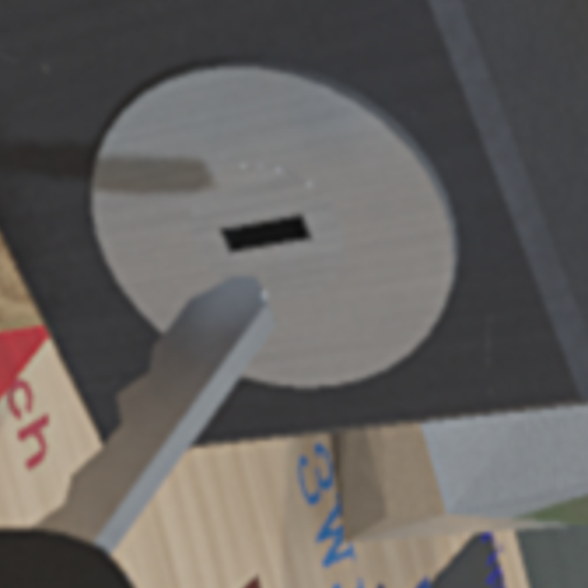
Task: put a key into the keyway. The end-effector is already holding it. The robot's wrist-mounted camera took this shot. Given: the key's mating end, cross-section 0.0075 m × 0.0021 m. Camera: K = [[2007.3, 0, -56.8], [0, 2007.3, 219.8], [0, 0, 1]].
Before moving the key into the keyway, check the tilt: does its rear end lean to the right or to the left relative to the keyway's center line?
Left

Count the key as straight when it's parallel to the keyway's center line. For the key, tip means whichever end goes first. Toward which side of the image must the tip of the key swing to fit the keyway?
Left

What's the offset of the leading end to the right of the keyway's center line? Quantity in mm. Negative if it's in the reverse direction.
1

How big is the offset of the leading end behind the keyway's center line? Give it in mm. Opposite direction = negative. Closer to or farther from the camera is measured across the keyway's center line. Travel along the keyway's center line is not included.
-4

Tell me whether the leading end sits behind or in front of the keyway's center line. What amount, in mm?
4 mm in front

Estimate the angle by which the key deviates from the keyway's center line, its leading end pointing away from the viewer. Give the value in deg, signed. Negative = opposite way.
-15

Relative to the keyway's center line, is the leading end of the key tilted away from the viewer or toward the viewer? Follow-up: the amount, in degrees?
15° toward
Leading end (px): (250, 286)
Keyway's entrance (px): (265, 233)
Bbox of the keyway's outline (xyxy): [219, 213, 313, 253]
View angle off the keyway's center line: 37°
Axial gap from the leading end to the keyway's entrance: 13 mm
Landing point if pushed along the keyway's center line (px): (297, 205)
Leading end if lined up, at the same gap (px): (217, 315)
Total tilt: 15°
